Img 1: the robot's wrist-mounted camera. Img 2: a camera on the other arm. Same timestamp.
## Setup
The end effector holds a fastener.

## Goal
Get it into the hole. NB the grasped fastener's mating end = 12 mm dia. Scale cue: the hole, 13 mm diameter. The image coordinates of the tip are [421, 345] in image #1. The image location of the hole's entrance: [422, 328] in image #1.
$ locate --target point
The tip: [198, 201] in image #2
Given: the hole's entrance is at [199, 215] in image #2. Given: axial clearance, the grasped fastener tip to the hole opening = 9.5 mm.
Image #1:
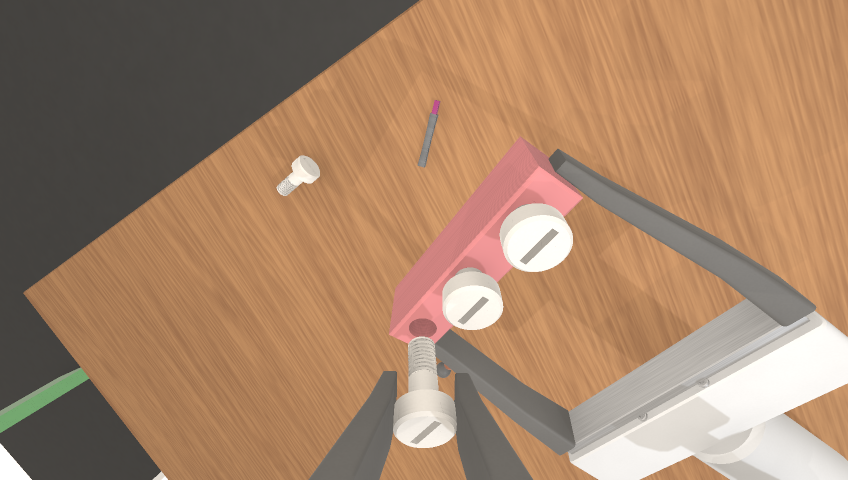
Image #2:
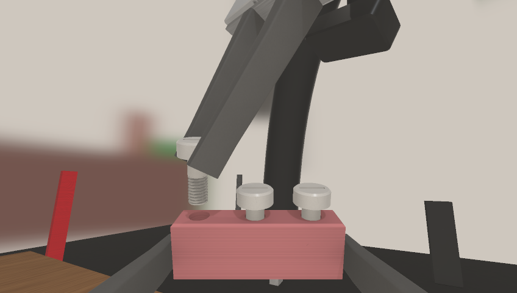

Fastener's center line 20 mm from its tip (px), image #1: [423, 385]
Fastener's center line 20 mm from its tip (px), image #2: [197, 170]
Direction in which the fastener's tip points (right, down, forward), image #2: [-0.04, 0.98, 0.21]
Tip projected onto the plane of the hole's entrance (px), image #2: [198, 215]
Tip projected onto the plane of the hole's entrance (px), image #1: [422, 328]

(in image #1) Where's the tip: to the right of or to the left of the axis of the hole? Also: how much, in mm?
0 mm

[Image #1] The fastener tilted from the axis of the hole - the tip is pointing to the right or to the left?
Left

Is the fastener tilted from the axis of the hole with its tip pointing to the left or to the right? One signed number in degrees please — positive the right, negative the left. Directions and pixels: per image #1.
-4
